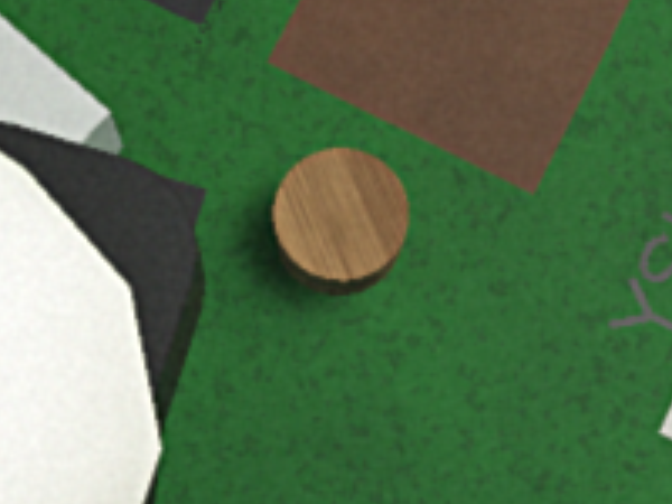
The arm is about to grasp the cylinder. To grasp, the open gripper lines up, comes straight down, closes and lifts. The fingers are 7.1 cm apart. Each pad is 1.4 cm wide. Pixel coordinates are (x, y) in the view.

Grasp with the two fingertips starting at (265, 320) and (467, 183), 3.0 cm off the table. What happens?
The fingers miss it, and close on air.
